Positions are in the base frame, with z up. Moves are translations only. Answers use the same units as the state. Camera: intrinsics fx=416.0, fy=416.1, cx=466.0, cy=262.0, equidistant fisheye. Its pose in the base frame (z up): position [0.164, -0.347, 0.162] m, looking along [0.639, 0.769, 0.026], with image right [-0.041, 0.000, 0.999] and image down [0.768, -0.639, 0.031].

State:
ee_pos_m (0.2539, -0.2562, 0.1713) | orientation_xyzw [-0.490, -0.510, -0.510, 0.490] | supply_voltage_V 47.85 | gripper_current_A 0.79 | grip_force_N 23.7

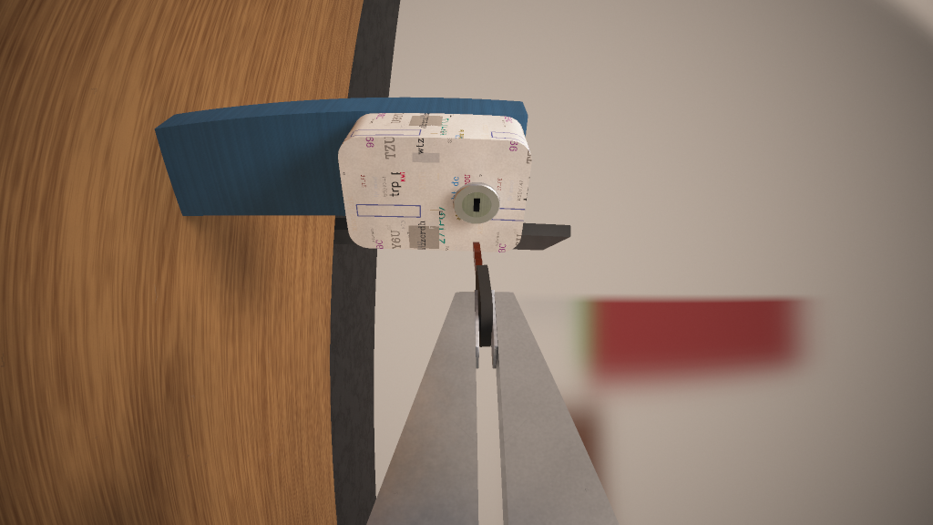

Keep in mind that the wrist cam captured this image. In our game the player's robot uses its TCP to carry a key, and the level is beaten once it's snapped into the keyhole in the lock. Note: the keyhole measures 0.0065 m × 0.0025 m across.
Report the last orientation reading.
[-0.490, -0.510, -0.510, 0.490]
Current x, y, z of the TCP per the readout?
(0.2539, -0.2562, 0.1713)
